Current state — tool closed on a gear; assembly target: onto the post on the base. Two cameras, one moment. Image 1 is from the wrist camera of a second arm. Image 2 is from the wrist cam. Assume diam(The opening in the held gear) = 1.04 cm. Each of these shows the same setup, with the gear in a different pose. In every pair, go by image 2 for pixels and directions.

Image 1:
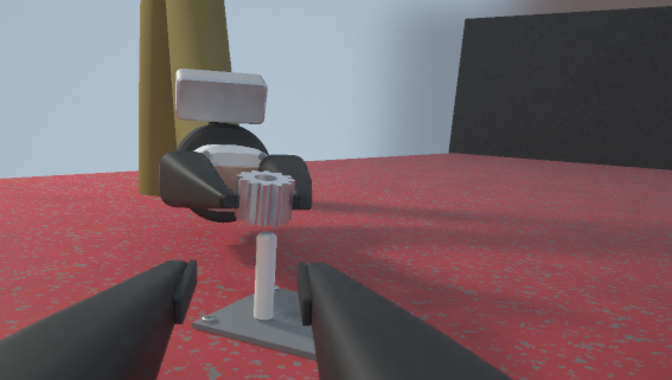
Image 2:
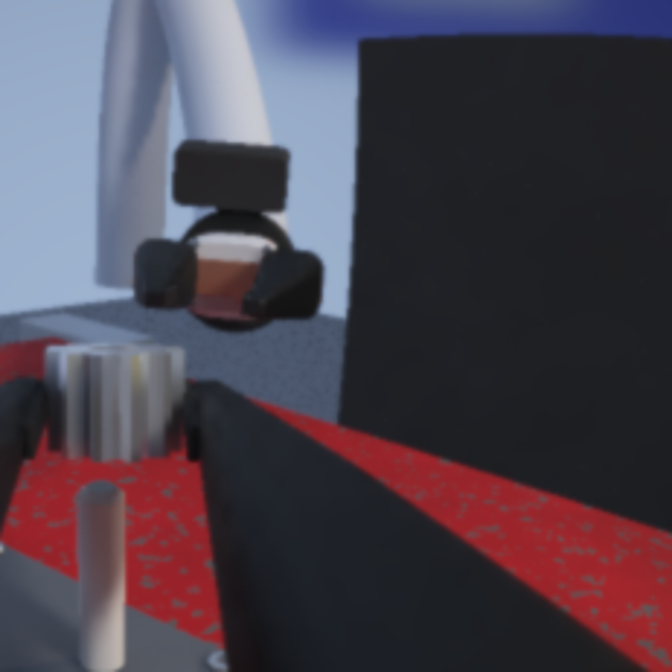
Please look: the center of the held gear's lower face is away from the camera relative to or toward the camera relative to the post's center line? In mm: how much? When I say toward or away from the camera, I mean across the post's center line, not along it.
Away, 2 mm

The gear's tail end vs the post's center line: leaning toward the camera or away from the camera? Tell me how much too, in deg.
Away, 9°

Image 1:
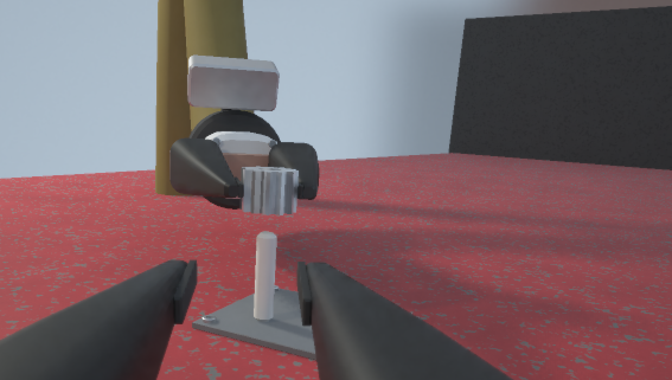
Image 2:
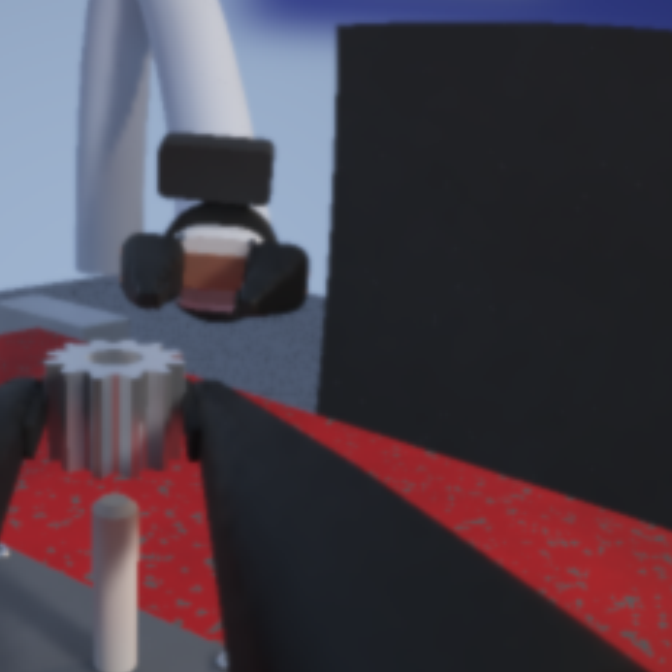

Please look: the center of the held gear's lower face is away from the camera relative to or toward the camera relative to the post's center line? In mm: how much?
0 mm

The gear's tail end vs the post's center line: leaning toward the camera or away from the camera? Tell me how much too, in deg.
0°

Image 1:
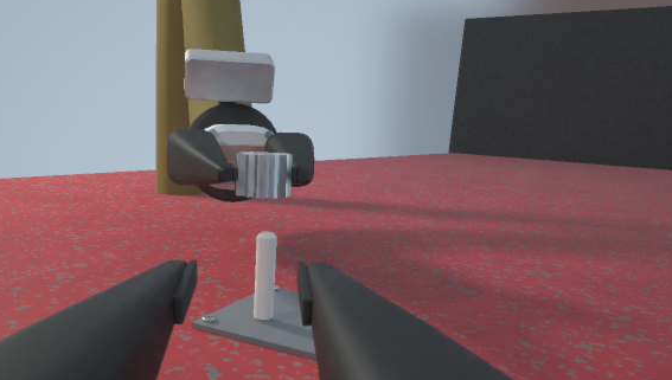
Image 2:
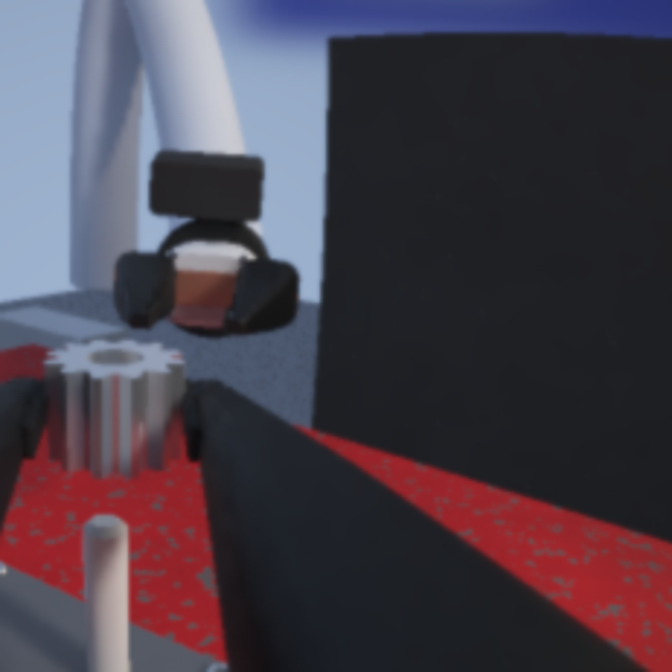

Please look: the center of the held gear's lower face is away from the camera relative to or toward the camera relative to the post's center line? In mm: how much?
Toward, 4 mm

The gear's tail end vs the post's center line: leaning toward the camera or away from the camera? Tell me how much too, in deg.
Toward, 1°

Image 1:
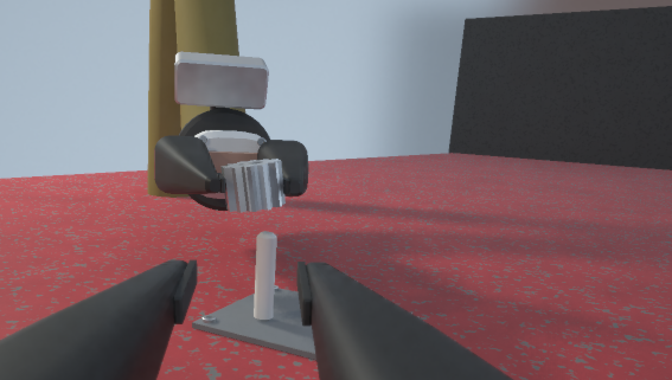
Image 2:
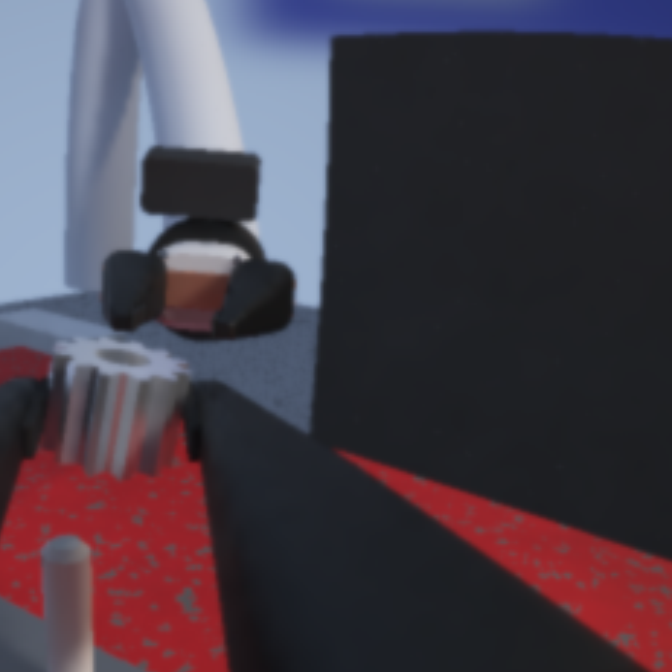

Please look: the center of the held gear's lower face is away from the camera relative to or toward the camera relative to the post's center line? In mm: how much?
Away, 11 mm

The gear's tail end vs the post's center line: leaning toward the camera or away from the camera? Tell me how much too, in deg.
Toward, 1°

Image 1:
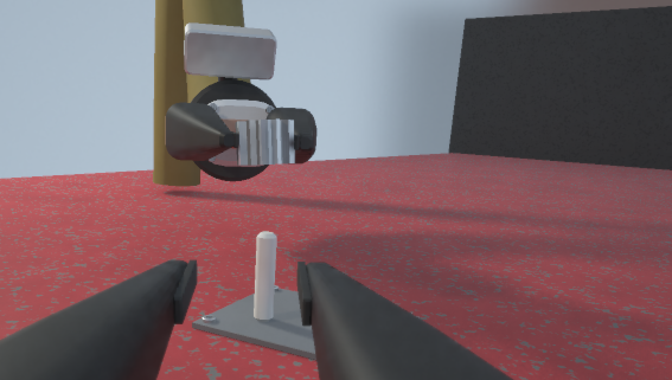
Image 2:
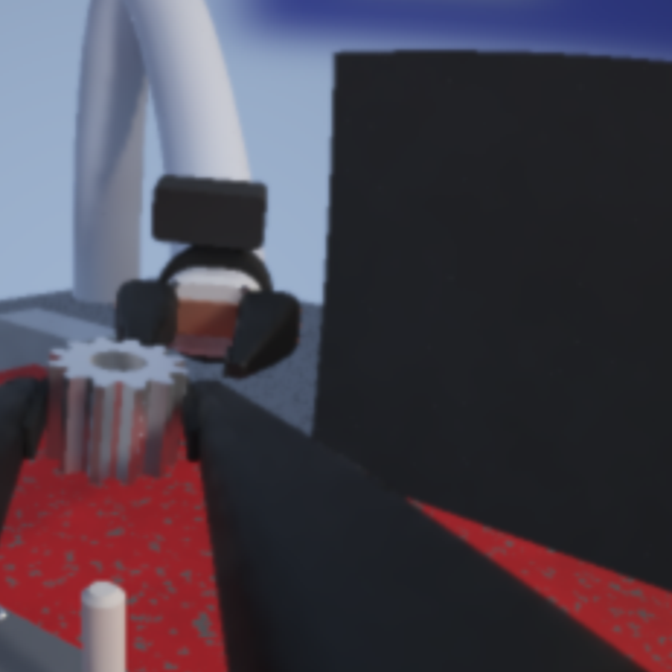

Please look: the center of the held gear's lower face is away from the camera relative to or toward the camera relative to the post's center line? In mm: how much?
0 mm

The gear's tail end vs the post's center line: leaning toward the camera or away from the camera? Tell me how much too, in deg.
Toward, 5°
